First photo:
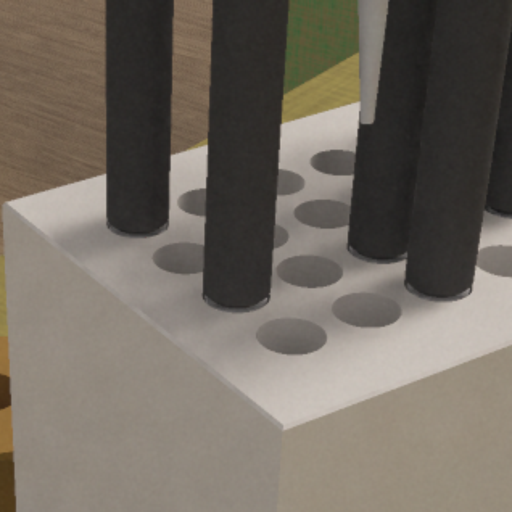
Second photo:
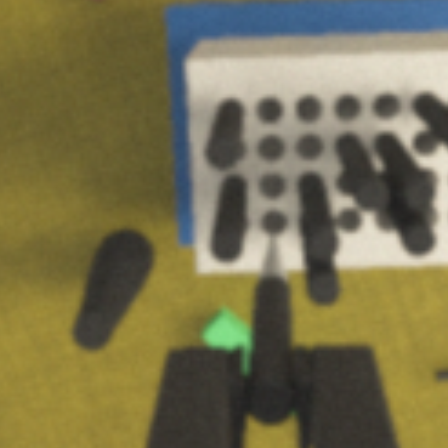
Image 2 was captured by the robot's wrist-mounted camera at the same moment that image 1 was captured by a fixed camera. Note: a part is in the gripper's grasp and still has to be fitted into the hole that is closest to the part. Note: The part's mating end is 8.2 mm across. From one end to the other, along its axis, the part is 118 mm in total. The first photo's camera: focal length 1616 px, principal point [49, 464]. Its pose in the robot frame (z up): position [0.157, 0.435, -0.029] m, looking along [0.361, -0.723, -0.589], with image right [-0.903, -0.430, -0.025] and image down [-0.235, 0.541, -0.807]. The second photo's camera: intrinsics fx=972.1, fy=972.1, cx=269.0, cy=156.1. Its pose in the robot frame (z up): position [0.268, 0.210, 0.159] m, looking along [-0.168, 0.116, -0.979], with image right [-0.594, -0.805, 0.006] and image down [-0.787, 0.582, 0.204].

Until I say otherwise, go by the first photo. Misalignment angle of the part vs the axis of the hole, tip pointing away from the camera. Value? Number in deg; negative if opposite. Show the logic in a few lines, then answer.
If it were straight, the part would be seen about 66° from end-on
It's seen about 67° from end-on
Its rear end leans 67 - 66 = 1° farther from the camera, so its tip points closer to the camera
Answer: -1
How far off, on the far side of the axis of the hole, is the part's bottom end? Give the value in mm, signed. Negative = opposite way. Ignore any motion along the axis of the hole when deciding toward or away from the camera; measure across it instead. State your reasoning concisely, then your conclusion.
The first photo: tip at [366, 121], hole at [366, 309]
The second photo: tip at [273, 235], hole at [273, 222]
Let g be the gap along the axis, d the offset away from the first photo's camera, and s the offset to the right in the first photo
s ≈ -2.3 mm
In the first photo it looks 22.5 mm out along the axis: 0.86 g + 0.51 d = 22.5
In the second photo it looks 3.7 mm out along the axis: 0.27 g - 0.72 d + 0.64 s = 3.7
Solving: g = 24.9 mm, d = 2.1 mm
Answer: 2.1
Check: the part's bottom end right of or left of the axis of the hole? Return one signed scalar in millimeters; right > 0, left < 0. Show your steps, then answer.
Tip at [366, 121], hole at [366, 309]
Gap along the axis ≈ 24.8 mm
Pushed straight in, it lands at [349, 299]
Its miss has a component of 18.0 px left
Scale that way ≈ 7.86 px/mm
Offset = 18.0 / 7.86 = 2.3 mm
Answer: -2.3
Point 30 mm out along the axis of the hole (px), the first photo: [389, 89]
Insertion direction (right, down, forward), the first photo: [0.03, 0.81, 0.59]
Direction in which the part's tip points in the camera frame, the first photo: [0.06, 0.83, 0.56]
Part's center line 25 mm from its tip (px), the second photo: [273, 258]
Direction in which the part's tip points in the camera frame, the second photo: [0.01, -0.16, 0.99]
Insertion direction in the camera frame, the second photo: [-0.01, -0.20, 0.98]
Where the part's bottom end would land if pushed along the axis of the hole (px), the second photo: [272, 213]
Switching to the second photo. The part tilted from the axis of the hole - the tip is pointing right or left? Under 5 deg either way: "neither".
neither
